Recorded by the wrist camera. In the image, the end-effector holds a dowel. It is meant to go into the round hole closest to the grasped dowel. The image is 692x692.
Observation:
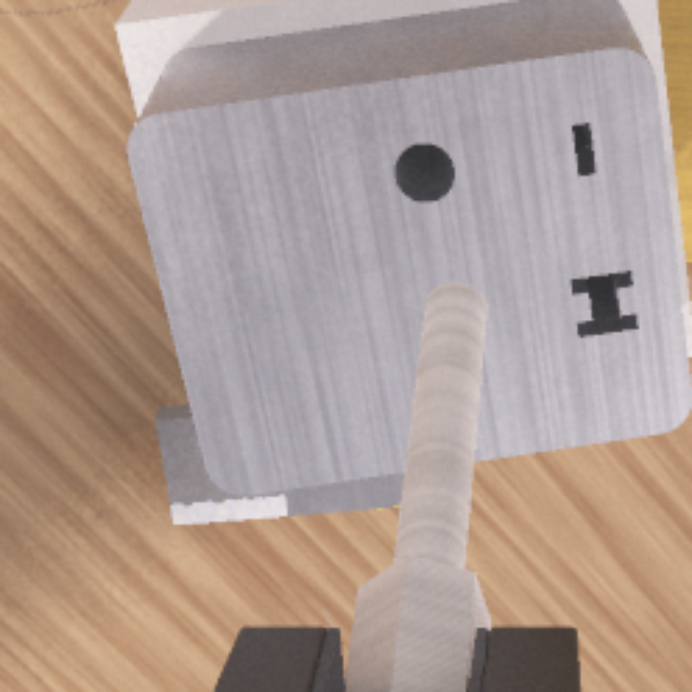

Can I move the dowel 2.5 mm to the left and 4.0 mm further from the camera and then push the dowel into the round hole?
Not yet. That move goes the wrong way. Swing the dowel's back end 5 degrees to the right and 17 degrees nearer to the camera, pivoting on its leading end. Shift the dowel 2.5 mm to the left and 4.0 mm nearer to the camera. Then guide it straight in.
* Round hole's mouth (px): [424, 173]
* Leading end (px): [456, 308]
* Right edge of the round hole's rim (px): [454, 172]
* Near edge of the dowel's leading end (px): [454, 282]
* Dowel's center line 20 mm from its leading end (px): [441, 449]
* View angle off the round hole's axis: 15 degrees
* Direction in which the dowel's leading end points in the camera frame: [0.00, -0.72, 0.69]
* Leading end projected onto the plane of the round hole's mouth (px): [450, 210]
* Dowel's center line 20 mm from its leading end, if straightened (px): [460, 388]
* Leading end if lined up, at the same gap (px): [426, 266]
